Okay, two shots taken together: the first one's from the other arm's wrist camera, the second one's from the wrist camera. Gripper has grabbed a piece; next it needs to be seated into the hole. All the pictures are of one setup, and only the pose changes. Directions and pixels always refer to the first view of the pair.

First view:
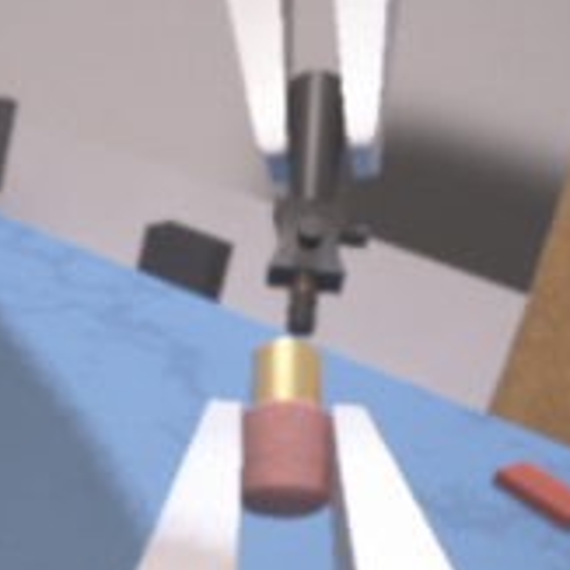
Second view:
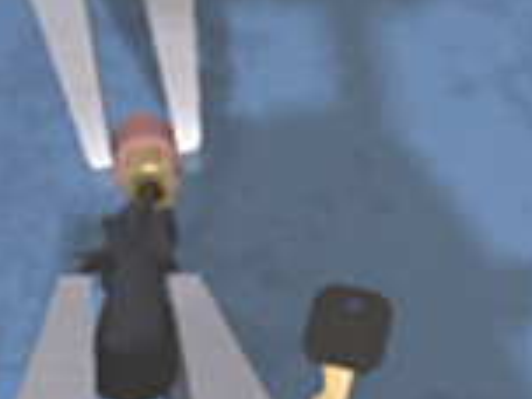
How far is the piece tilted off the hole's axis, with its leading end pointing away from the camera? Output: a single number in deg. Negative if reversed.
3

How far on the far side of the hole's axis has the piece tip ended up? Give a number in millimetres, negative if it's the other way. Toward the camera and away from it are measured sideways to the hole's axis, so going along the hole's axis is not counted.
0.6

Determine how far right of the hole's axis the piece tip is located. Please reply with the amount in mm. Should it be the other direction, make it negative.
2.2

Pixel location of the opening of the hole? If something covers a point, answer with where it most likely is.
[285, 353]

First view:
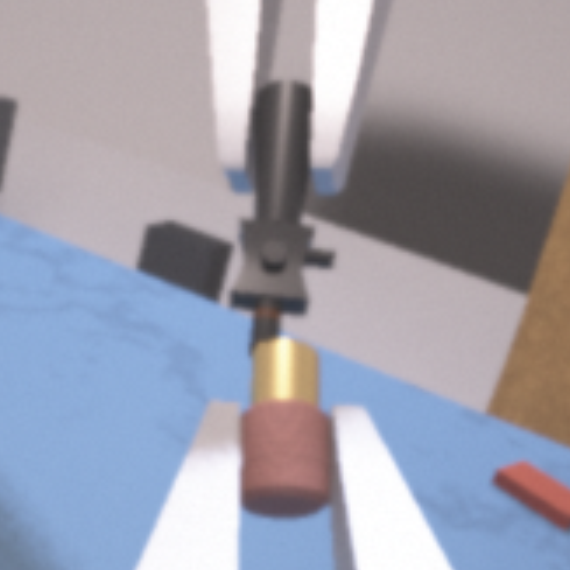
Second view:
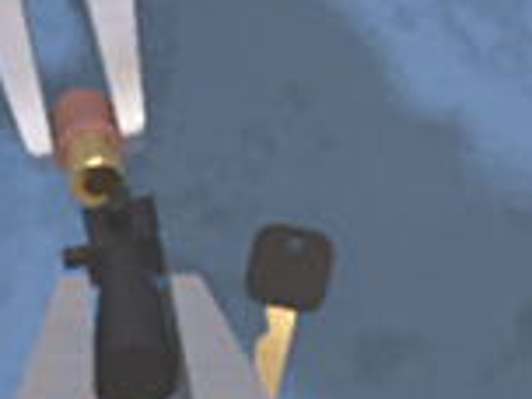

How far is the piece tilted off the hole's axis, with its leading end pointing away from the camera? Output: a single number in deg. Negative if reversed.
7

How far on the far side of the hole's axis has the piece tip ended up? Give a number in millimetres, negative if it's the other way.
2.2

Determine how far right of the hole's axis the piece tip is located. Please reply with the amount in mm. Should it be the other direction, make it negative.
-3.4

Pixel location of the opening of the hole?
[285, 353]

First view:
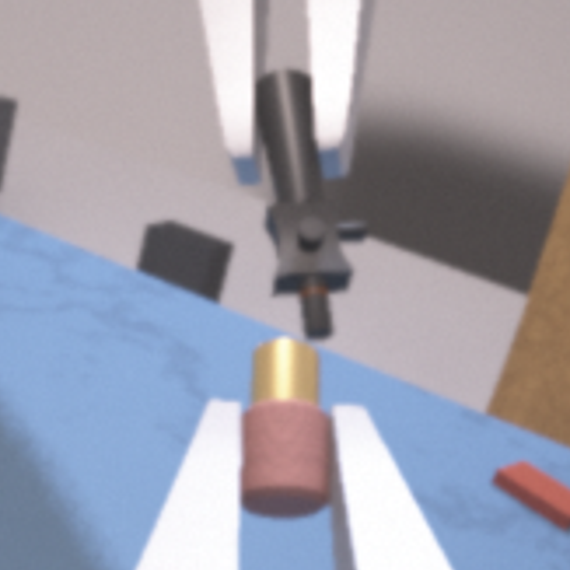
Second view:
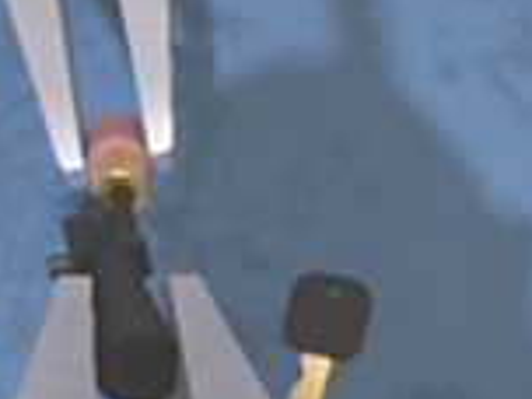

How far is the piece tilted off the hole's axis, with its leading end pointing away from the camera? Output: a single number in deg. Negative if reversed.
3

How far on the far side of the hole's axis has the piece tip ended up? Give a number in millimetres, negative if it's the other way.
-0.5

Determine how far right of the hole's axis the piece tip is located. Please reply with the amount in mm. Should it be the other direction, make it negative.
5.0

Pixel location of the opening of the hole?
[285, 353]
